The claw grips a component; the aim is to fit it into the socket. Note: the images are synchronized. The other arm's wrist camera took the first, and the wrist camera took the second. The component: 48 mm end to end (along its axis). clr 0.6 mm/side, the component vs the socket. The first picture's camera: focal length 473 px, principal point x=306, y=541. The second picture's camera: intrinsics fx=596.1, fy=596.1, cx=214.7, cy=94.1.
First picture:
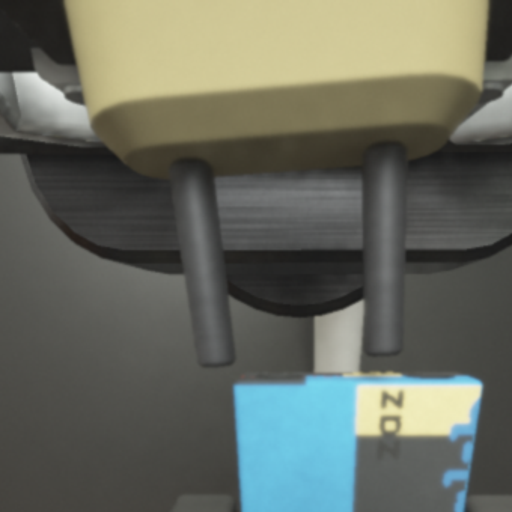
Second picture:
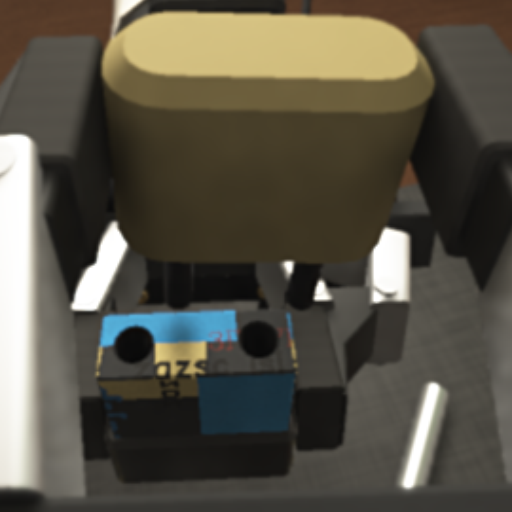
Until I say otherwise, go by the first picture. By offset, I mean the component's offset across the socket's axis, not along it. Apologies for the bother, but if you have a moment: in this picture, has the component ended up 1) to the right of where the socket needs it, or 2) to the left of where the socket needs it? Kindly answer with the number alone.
2
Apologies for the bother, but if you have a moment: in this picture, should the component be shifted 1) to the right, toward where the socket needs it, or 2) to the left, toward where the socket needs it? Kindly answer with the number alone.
1
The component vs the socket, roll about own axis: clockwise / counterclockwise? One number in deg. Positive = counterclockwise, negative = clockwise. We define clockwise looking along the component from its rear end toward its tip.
-1
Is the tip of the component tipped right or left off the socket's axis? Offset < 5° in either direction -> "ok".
ok
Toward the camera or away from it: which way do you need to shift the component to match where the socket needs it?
Away
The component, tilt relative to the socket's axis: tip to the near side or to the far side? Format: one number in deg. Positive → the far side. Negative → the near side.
0
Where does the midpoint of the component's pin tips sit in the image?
x=299, y=360
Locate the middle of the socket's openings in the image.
x=354, y=376
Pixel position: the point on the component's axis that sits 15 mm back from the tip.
x=289, y=201
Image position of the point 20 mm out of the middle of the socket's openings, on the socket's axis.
x=362, y=182
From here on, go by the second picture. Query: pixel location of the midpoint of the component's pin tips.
x=239, y=299
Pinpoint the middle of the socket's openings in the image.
x=196, y=342
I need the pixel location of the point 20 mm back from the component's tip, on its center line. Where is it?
x=249, y=216
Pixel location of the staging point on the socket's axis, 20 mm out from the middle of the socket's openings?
x=190, y=262
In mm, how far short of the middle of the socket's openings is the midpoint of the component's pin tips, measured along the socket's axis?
2.4 mm
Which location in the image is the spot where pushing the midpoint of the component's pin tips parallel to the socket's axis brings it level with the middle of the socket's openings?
x=239, y=308
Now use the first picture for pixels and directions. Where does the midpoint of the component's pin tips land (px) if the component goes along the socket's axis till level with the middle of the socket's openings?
x=299, y=382
